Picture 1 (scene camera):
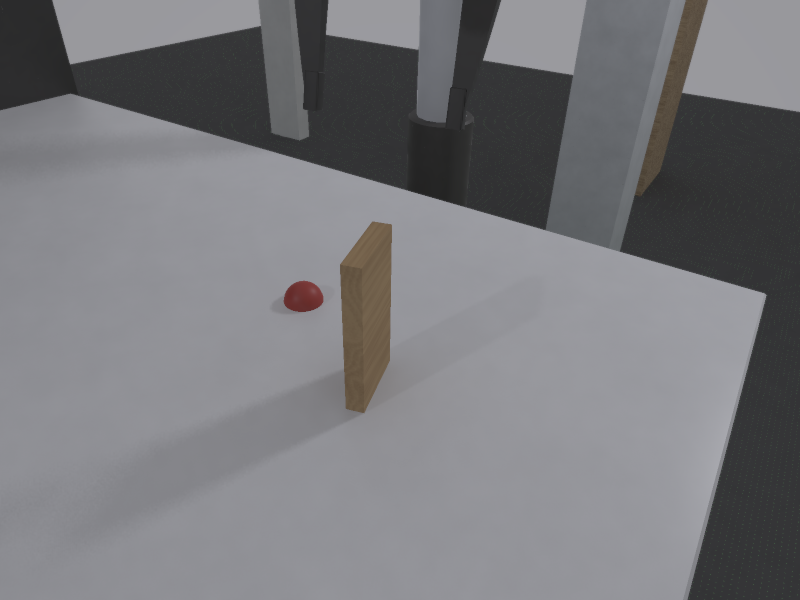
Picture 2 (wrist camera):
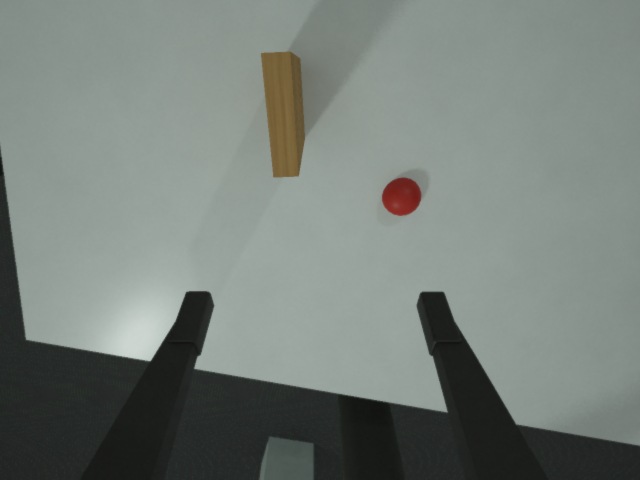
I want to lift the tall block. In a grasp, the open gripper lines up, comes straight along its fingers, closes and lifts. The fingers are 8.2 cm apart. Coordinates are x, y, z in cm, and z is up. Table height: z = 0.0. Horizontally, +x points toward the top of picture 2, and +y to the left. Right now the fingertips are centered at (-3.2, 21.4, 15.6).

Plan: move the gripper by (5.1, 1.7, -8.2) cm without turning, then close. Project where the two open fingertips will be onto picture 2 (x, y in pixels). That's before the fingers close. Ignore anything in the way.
(208, 133) and (359, 134)

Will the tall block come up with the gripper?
Yes

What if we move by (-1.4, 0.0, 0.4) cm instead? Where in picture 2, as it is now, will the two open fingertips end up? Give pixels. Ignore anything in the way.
(215, 333) and (416, 333)

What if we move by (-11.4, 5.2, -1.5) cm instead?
(153, 449) and (297, 449)

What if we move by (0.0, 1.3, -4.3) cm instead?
(208, 249) and (370, 250)

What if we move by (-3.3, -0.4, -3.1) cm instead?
(245, 316) and (402, 316)
